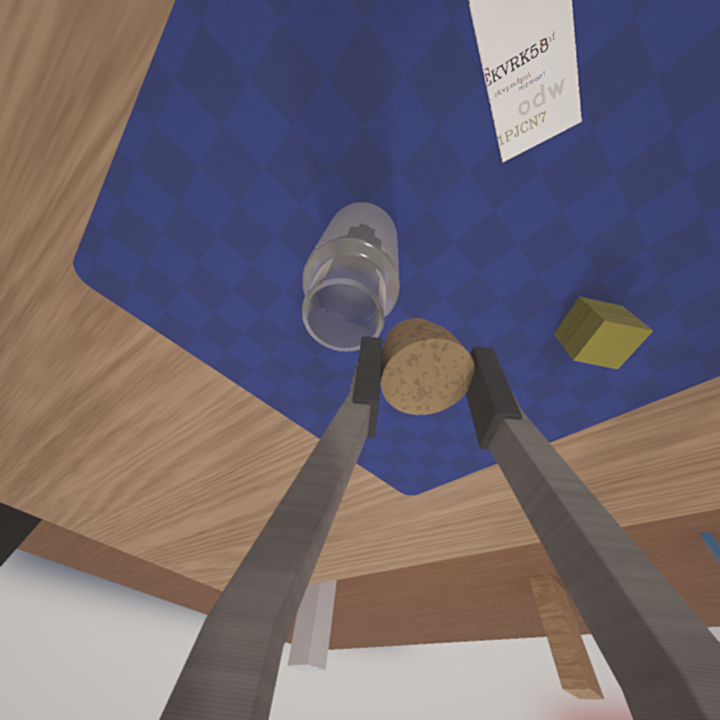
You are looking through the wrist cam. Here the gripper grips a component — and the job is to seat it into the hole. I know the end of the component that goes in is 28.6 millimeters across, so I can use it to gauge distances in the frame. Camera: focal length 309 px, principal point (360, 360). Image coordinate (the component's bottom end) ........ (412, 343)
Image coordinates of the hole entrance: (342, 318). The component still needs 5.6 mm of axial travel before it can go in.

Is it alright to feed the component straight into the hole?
No. Tilt the component's rear end 9° to the left and 5° further from the camera, pivoting on its leading end. Move the component 27.7 mm to the left and 6.0 mm nearer to the camera. Then push it straight in.
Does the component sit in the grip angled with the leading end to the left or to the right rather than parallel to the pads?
Left
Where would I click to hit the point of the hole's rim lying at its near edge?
(342, 283)
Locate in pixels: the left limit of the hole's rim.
(306, 315)
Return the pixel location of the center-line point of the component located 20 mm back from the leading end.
(425, 373)
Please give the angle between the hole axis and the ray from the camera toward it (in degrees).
31°
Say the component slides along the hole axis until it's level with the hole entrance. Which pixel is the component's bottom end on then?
(411, 335)
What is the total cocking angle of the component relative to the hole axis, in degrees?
10°
